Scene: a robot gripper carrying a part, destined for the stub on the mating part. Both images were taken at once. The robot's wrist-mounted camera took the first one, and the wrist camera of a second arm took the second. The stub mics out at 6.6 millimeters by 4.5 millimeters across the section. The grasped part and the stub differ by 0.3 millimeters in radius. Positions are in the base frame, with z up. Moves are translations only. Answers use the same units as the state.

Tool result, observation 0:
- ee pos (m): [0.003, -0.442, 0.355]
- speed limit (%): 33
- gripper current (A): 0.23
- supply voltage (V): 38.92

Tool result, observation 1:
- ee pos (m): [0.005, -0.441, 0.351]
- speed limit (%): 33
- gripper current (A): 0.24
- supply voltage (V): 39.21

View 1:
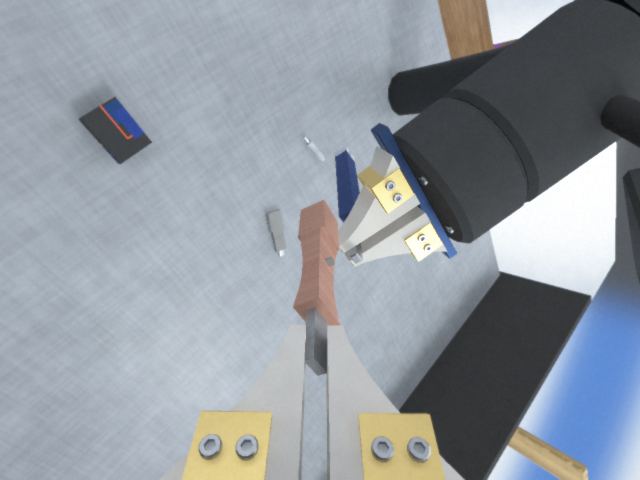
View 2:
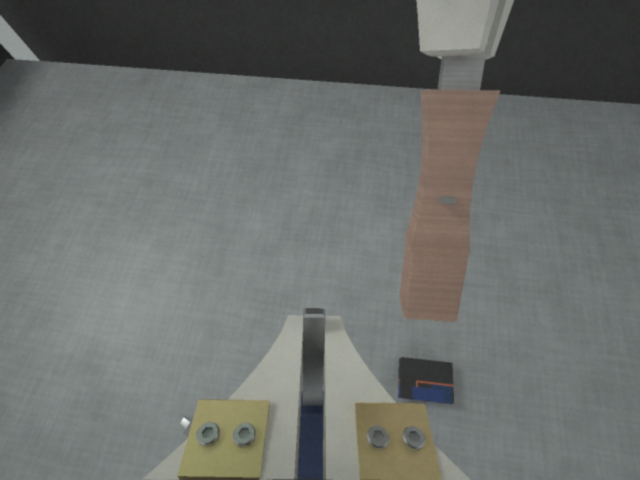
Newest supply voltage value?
39.21 V
